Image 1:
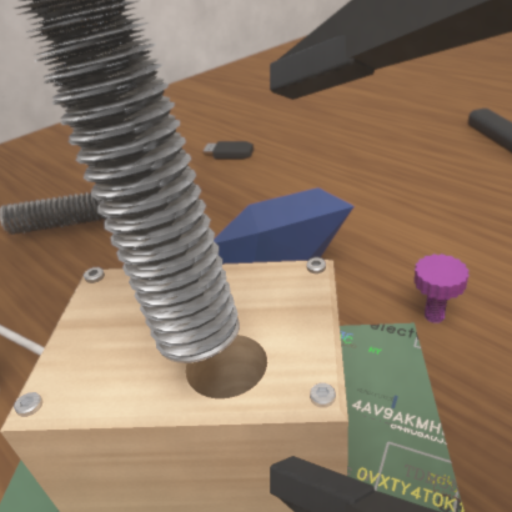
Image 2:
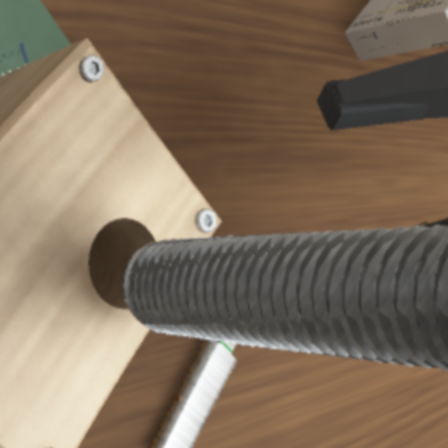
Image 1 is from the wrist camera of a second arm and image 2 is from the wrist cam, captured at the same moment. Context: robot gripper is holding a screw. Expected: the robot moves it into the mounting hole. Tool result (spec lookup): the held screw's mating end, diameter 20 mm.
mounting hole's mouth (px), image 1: (226, 364)
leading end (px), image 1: (200, 335)
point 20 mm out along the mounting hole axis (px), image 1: (214, 307)
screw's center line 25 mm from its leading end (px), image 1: (166, 242)
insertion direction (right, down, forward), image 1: [0.06, 0.79, 0.62]
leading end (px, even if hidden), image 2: (161, 285)
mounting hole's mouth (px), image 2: (125, 263)
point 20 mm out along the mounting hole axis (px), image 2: (178, 262)
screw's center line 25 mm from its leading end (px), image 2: (220, 288)
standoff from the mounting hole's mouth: 14.2 mm
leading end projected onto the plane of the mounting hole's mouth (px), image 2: (125, 285)
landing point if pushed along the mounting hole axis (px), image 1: (210, 375)

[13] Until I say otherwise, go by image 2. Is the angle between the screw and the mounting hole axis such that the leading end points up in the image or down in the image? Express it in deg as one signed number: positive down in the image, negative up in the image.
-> -1

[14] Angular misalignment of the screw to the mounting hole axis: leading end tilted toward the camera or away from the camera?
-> away

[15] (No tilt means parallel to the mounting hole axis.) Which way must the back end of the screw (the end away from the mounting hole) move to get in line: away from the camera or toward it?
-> Away from the camera

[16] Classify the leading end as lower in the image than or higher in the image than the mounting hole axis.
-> lower

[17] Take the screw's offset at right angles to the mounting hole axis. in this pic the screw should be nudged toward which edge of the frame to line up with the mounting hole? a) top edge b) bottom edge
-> a

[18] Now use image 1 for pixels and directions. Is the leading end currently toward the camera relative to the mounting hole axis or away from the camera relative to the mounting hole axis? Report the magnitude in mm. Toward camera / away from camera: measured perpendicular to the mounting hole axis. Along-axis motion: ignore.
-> 1.9 mm toward

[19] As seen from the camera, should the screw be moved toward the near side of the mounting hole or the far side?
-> far
